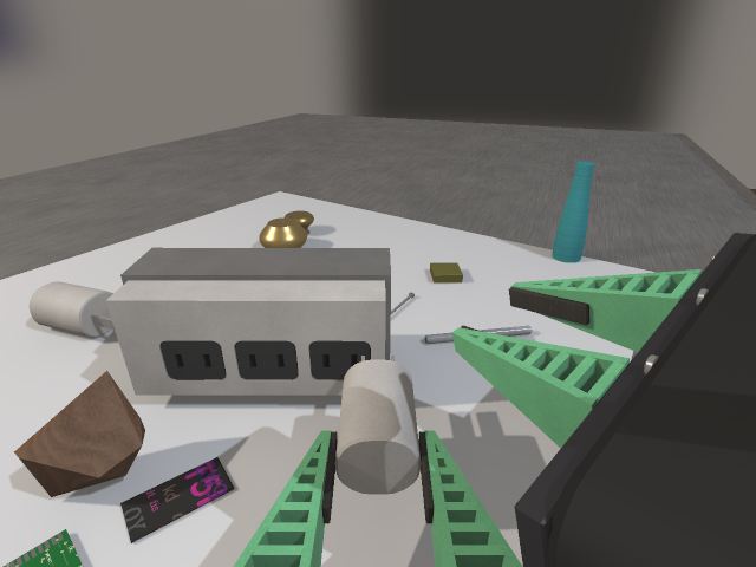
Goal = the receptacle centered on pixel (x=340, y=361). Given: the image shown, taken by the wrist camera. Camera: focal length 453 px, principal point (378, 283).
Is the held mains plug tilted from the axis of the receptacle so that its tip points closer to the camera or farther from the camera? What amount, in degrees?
0°
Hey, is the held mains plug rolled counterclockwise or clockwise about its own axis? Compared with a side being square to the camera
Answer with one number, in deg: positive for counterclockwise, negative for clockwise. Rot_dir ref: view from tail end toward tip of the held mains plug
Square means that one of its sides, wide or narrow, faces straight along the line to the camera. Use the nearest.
0
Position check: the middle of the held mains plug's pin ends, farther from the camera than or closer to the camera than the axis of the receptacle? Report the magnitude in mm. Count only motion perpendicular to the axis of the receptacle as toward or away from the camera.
closer, 6 mm
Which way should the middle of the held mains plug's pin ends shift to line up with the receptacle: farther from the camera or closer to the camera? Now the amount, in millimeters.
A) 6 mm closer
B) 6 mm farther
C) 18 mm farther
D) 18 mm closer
B
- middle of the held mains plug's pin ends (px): (378, 361)
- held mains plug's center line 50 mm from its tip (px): (378, 450)
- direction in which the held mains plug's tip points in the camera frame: [0.00, -0.46, 0.89]
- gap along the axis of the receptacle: 6 mm
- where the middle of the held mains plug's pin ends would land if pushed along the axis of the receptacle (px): (378, 353)
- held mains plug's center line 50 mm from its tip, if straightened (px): (377, 450)
